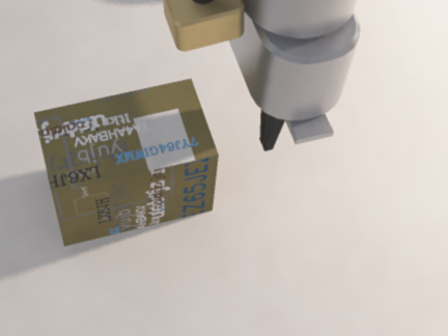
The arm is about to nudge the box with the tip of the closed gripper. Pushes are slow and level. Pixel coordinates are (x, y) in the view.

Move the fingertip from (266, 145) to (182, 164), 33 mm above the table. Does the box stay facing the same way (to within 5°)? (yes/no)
yes
